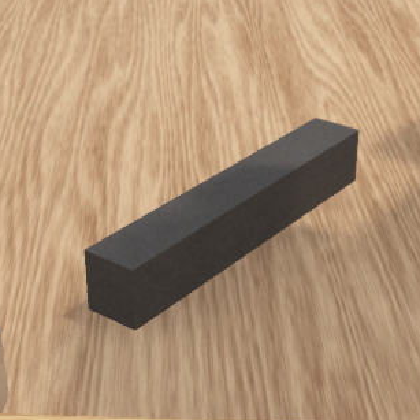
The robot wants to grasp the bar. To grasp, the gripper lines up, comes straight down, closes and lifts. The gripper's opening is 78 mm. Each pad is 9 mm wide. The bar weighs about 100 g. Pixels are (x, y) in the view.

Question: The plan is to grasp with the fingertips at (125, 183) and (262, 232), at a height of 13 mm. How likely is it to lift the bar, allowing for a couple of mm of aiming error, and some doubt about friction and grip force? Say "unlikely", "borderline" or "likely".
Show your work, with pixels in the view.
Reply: Way in: clear.
The fingers overlap it by 14 mm from their tips.
Width at the pads: 25 mm
Once gripped, the pads press on it about 5° from head-on.
Weight: about 100 g
Center of mass: (236, 210), 9 mm horizontally from the middle of where it's gripped
The pads can hold that.
Answer: likely
